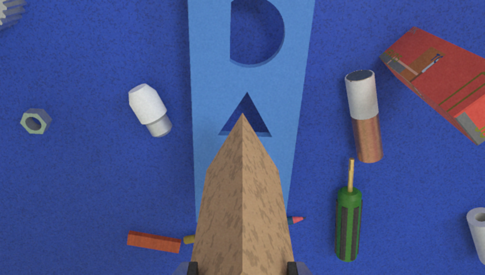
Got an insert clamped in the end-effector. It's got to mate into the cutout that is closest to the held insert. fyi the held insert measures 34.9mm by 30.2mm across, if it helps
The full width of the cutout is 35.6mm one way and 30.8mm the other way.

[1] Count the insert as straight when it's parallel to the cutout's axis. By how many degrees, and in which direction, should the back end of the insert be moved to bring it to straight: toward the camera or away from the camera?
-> 2.1°, away from the camera
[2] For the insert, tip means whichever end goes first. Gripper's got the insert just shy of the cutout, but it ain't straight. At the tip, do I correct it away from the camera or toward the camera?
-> Toward
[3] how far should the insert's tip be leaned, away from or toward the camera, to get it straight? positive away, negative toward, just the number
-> -2.1°
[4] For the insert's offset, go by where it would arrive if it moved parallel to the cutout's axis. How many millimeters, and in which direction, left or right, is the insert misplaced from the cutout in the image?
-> 2 mm, left
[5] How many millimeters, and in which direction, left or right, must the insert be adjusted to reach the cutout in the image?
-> 2 mm, right
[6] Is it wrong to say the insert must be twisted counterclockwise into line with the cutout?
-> Yes
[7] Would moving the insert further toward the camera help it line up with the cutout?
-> No
